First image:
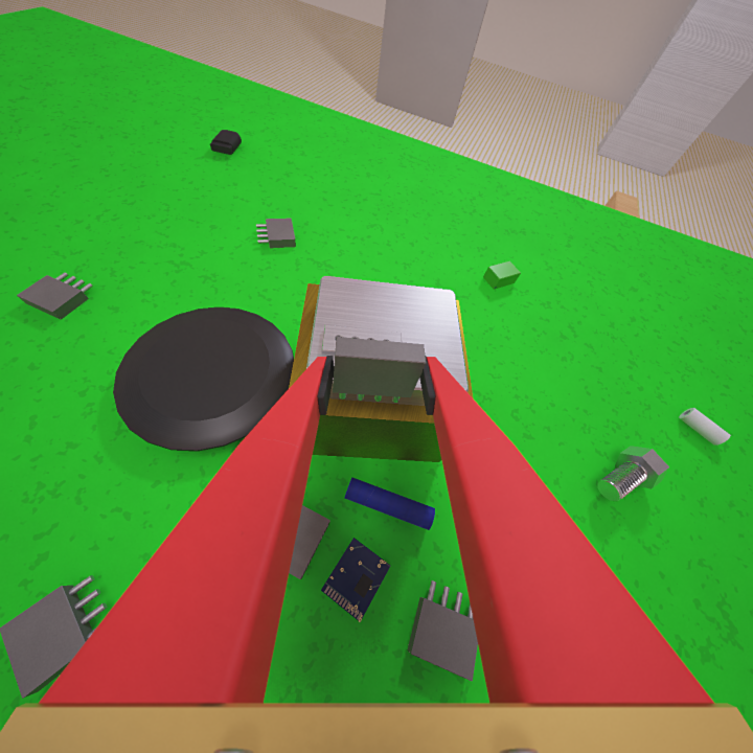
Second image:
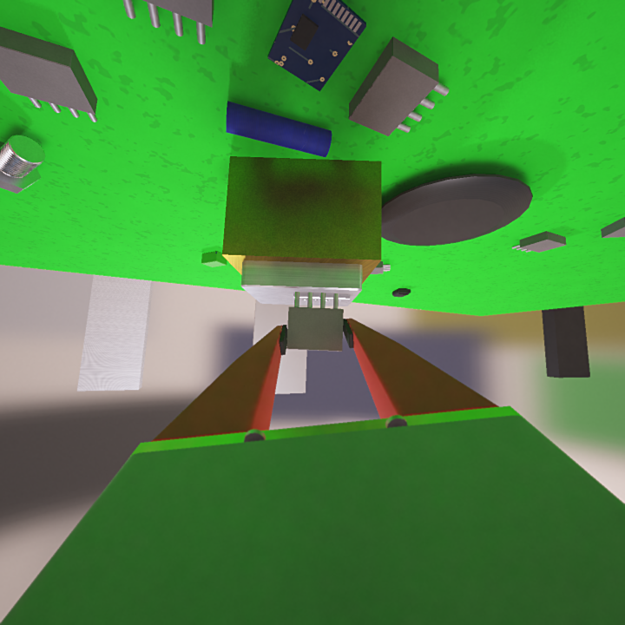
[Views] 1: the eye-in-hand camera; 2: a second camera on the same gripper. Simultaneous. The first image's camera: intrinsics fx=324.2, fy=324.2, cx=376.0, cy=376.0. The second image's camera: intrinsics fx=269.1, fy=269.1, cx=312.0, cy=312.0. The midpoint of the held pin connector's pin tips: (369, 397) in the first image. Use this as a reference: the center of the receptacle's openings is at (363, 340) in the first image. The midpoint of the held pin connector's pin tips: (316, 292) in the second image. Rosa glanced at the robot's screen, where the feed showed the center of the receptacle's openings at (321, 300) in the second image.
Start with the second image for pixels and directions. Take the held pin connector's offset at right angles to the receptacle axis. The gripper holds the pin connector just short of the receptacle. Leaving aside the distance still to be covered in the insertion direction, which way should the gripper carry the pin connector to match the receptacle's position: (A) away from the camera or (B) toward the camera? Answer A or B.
A

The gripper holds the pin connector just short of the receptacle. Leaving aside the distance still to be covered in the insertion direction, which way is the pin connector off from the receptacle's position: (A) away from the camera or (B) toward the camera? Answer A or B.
B

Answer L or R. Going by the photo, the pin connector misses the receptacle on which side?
L

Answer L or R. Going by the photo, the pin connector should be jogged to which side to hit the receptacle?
R

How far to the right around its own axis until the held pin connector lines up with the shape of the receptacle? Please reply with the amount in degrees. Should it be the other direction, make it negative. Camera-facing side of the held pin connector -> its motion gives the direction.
+1.2

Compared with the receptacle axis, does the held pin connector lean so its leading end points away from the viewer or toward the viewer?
toward

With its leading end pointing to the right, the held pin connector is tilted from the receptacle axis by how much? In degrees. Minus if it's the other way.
+0.6
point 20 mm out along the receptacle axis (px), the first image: (367, 314)
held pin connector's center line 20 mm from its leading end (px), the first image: (375, 372)
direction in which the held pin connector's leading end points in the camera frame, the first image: [-0.14, 0.56, 0.82]
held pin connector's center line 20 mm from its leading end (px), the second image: (315, 325)
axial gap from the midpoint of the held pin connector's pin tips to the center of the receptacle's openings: 1.4 mm
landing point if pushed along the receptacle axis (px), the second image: (316, 290)
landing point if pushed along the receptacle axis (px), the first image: (368, 399)

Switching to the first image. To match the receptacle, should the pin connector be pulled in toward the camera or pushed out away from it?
Pushed out

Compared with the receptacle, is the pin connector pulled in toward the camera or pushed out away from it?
Pulled in

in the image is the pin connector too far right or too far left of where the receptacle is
too far right

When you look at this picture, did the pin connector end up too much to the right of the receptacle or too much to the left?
right
